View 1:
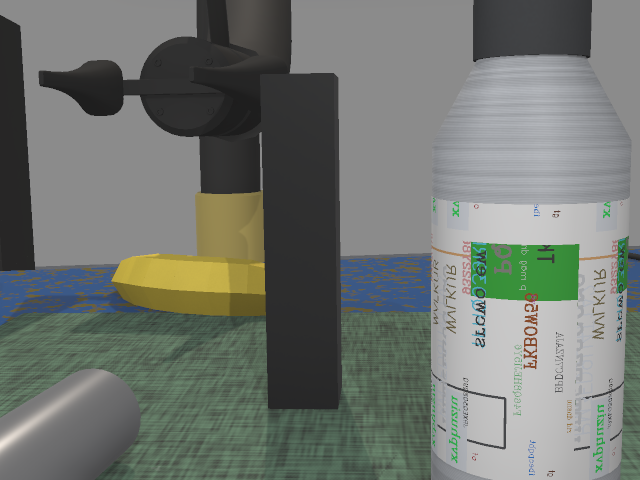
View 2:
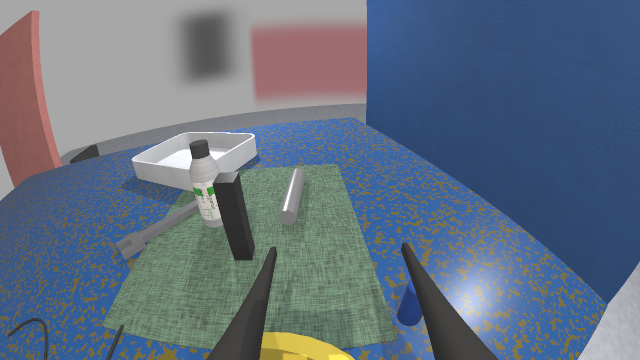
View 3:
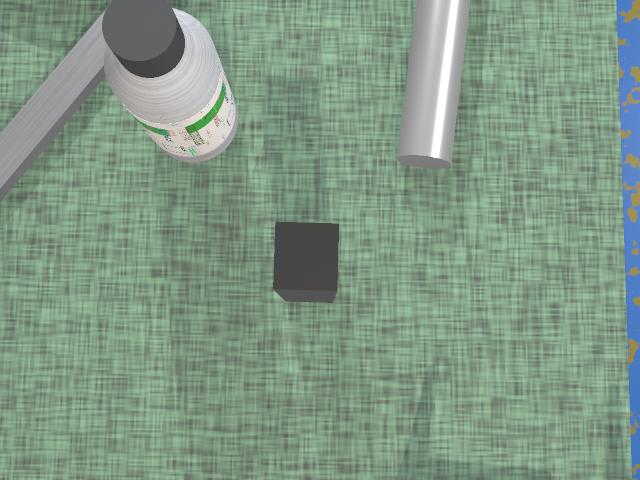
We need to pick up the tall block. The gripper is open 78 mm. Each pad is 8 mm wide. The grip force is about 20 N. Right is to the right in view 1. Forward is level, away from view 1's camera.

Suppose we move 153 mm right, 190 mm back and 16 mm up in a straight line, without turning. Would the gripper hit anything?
No.
